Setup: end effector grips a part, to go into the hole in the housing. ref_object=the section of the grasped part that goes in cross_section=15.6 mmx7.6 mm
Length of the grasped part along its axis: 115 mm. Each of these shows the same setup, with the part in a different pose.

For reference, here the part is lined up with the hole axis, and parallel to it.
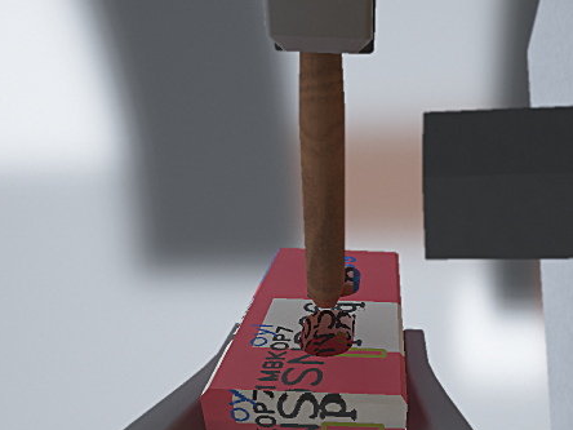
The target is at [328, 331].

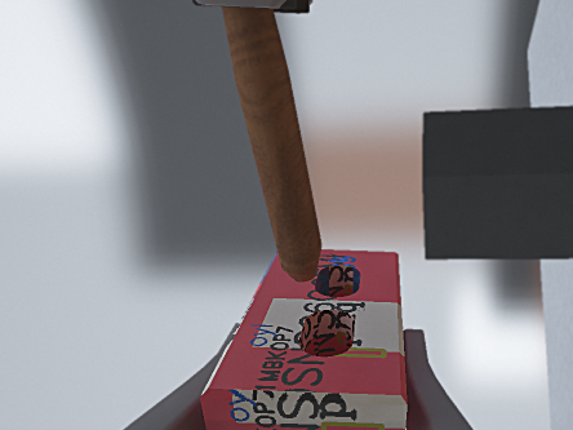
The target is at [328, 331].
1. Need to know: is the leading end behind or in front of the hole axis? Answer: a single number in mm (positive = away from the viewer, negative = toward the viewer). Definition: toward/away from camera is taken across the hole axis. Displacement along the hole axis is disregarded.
+1.5

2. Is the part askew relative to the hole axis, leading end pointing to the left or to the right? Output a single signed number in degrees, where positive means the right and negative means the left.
+9

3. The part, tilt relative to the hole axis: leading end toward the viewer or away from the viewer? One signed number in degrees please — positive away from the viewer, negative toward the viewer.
+1
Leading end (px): [306, 271]

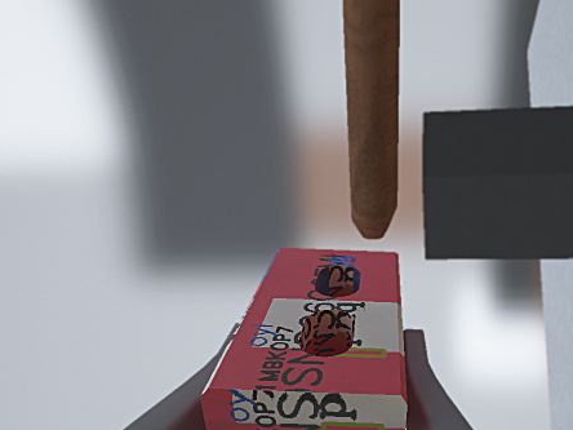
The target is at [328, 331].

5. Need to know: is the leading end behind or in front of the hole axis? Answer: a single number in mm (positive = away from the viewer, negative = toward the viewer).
-0.9

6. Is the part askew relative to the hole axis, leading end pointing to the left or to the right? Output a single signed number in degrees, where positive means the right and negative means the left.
+3

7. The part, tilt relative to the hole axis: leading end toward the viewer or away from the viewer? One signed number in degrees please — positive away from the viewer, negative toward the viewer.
+2
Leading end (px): [375, 230]

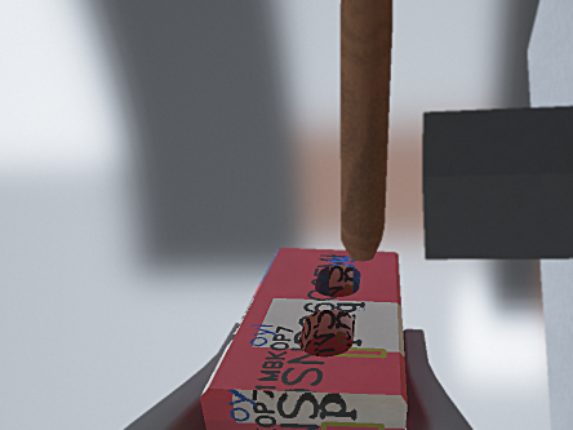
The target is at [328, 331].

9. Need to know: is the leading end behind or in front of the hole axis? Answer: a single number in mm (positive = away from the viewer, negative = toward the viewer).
-8.1

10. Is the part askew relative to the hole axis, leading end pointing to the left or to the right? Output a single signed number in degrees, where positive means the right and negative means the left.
0

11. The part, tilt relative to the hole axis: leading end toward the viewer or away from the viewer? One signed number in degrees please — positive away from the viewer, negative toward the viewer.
-3
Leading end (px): [363, 252]

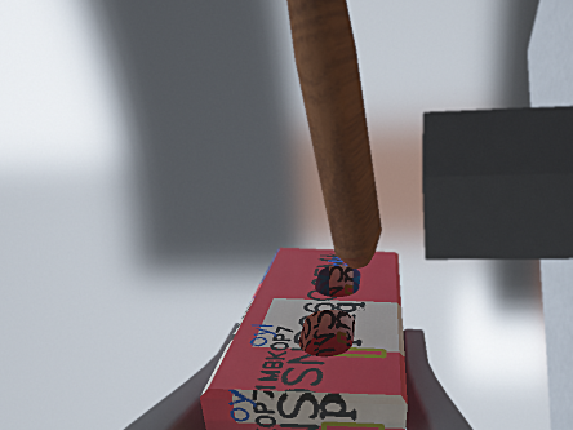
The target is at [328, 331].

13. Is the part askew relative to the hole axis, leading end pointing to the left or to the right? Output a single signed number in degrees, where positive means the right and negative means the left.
+10

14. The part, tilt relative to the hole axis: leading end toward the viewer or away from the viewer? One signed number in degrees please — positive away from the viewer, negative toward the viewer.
+3
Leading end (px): [362, 257]

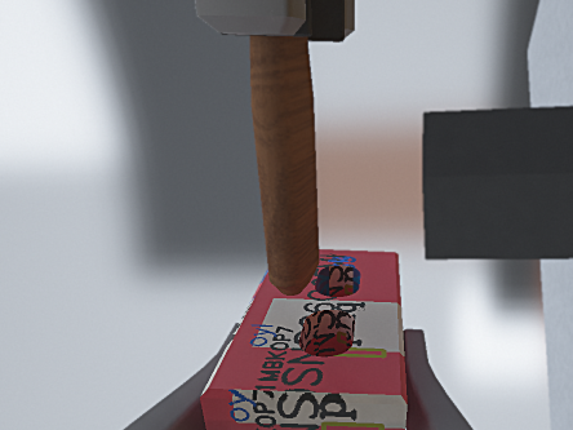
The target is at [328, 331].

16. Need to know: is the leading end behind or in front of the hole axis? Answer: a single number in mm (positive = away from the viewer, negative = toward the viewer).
+3.3

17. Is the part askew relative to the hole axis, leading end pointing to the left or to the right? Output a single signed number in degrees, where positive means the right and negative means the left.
0

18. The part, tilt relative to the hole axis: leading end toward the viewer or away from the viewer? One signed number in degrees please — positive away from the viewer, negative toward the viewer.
+3
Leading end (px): [296, 285]

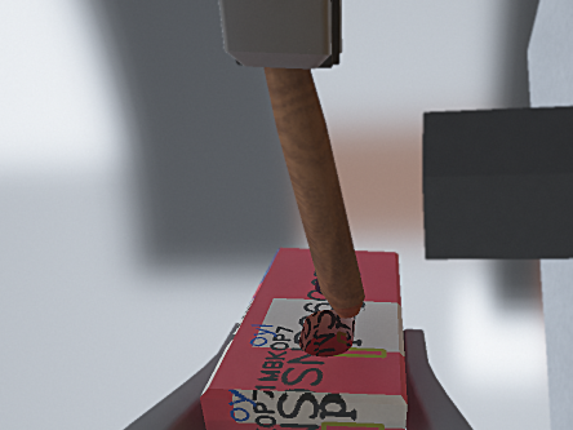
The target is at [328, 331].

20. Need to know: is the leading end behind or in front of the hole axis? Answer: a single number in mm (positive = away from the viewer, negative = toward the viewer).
-2.6

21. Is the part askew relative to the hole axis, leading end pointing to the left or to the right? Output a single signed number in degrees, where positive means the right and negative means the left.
+12

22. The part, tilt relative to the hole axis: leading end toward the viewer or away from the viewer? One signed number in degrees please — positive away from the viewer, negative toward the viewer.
-3
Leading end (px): [346, 309]
